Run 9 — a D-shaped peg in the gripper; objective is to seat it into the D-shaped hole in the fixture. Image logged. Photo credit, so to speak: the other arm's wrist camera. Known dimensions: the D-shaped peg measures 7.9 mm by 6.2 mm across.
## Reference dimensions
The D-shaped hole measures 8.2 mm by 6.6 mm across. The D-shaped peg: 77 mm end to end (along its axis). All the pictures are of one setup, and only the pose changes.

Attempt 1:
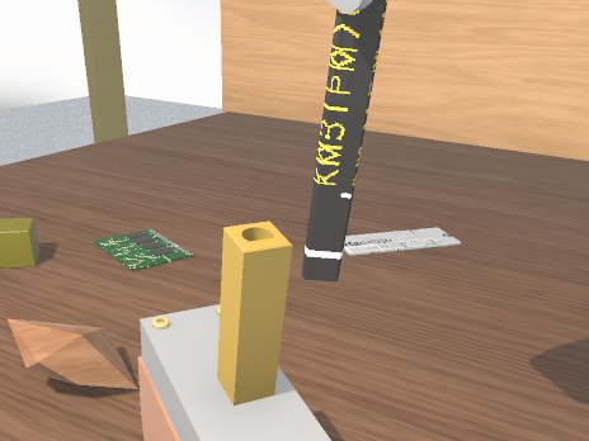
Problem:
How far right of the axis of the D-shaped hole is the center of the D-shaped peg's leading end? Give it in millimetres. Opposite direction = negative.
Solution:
15.3
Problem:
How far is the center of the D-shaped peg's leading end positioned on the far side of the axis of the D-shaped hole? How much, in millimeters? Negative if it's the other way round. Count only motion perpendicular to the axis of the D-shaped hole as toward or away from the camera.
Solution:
-29.2
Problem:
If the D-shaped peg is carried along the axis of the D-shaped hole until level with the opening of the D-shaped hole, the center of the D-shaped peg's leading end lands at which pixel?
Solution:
(315, 306)

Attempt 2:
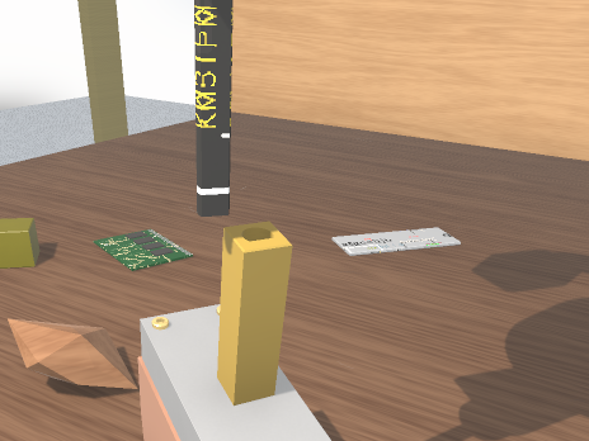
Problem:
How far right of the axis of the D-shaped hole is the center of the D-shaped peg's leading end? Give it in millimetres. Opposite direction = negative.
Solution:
-11.4
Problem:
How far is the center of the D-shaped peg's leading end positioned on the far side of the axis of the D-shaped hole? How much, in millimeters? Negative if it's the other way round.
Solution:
-2.4
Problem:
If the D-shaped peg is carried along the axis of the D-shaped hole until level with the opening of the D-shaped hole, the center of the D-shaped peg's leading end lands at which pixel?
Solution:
(212, 236)

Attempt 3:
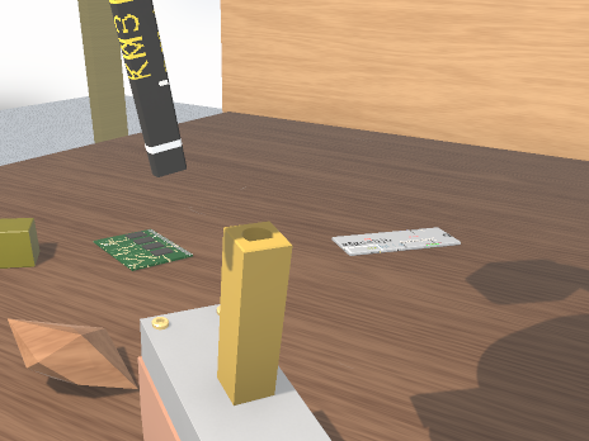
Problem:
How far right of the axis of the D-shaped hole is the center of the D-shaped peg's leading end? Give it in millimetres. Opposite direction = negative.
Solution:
-21.4
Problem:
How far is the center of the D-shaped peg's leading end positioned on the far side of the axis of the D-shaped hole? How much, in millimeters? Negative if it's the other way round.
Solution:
-6.8
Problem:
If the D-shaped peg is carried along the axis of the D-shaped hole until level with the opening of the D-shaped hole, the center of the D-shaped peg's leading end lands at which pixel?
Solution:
(170, 243)

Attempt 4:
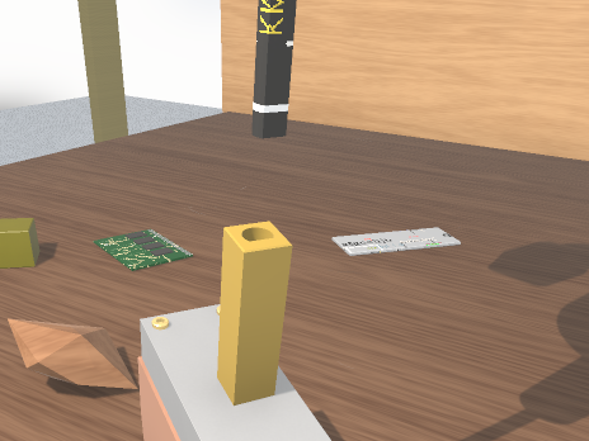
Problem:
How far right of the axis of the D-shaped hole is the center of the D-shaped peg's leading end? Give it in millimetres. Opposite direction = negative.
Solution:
0.7
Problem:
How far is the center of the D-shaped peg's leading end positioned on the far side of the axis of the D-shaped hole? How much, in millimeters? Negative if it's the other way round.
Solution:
-1.4
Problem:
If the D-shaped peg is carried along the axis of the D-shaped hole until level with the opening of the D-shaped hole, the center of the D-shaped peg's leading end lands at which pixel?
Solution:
(260, 238)

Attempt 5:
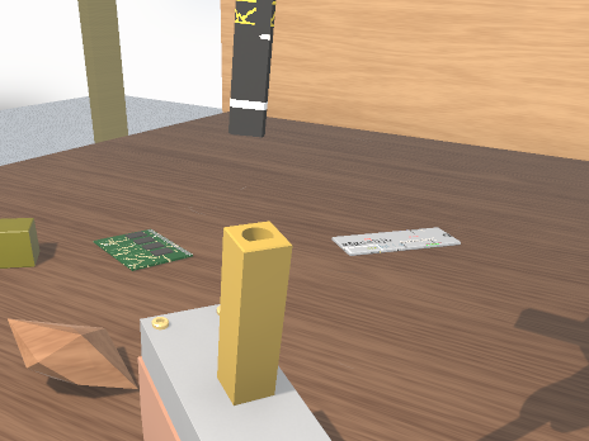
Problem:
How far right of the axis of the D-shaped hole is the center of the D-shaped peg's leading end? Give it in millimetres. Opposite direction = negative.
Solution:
-4.3
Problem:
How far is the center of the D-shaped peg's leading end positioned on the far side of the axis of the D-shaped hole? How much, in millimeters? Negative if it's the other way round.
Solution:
-8.9
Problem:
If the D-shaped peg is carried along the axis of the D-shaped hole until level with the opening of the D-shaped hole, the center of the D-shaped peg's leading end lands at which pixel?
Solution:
(239, 251)

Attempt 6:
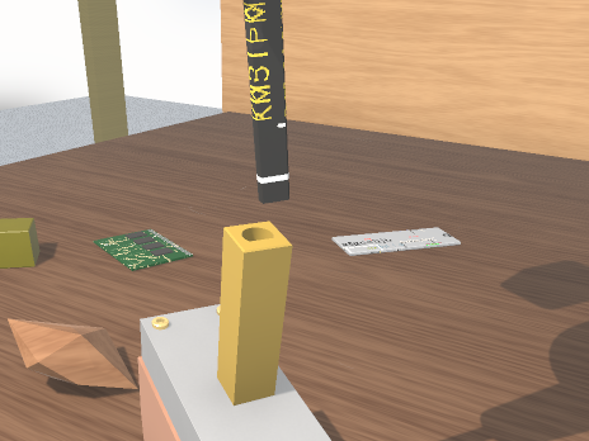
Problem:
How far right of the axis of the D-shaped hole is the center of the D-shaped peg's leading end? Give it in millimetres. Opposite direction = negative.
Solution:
3.3
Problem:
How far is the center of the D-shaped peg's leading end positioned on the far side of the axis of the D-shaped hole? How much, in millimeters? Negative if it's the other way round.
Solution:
3.5
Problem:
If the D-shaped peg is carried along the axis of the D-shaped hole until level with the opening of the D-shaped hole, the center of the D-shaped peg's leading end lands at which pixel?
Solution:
(271, 230)

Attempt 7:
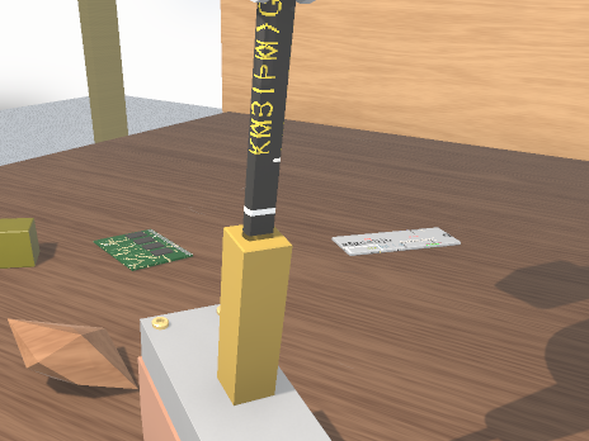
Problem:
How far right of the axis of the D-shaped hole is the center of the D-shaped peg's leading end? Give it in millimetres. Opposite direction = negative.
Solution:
0.0
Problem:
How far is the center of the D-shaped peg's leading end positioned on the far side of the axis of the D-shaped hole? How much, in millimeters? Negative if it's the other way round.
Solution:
0.0
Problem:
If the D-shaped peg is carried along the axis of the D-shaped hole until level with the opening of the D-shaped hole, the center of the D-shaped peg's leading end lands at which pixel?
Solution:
(257, 235)

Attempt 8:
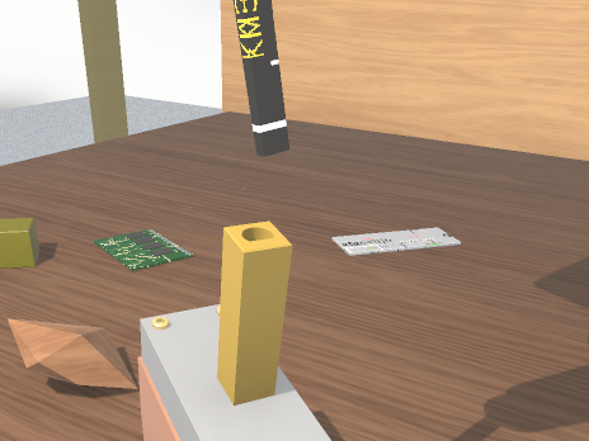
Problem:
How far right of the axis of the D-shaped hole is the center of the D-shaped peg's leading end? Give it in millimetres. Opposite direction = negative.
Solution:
2.0
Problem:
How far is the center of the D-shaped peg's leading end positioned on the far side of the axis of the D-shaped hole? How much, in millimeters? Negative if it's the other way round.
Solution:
0.6
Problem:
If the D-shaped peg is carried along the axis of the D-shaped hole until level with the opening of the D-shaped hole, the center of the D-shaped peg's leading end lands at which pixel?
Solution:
(265, 234)
